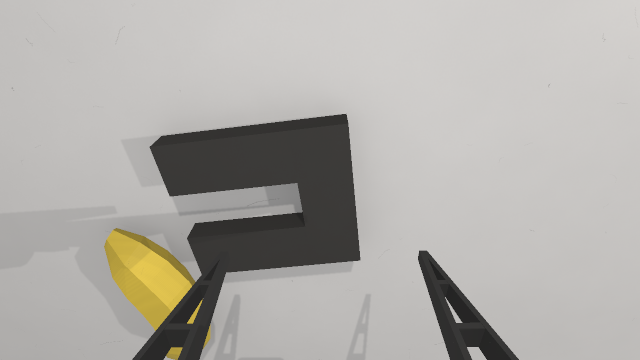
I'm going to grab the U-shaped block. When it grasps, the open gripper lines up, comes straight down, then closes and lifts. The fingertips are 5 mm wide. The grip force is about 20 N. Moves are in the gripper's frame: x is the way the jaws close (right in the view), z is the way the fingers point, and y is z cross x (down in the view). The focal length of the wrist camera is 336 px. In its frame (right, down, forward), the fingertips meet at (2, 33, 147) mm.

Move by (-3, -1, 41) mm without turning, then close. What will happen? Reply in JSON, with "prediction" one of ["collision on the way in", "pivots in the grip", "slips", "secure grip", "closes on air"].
{"prediction": "secure grip"}
